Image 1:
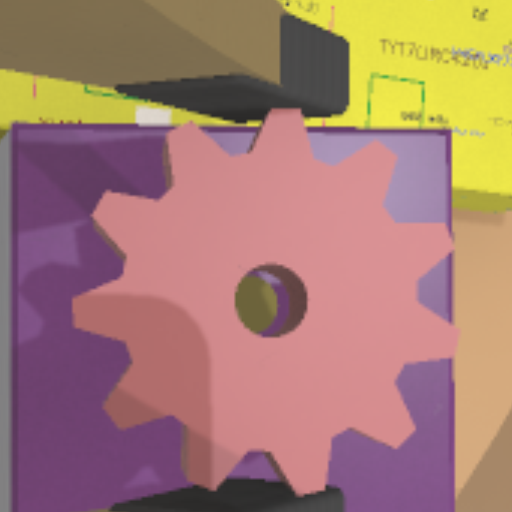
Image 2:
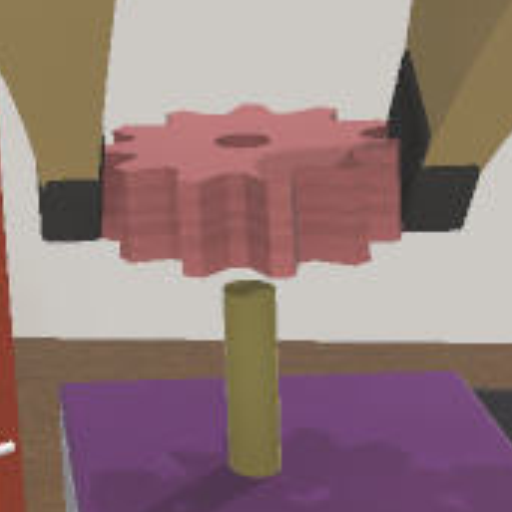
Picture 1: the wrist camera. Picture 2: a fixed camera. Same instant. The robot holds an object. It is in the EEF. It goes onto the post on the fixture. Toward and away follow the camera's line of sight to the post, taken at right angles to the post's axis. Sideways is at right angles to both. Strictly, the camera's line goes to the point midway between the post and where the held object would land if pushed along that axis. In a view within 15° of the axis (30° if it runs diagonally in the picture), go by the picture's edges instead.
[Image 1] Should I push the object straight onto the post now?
Yes. It's lined up and straight, so guide it straight on.
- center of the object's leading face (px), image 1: (256, 304)
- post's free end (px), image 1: (248, 305)
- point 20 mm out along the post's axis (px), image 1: (273, 302)
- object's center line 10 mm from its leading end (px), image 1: (269, 301)
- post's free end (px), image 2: (249, 288)
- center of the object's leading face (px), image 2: (247, 230)
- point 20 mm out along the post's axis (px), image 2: (243, 130)
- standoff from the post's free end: 7.4 mm
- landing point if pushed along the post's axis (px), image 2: (249, 288)
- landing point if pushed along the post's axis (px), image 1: (248, 305)
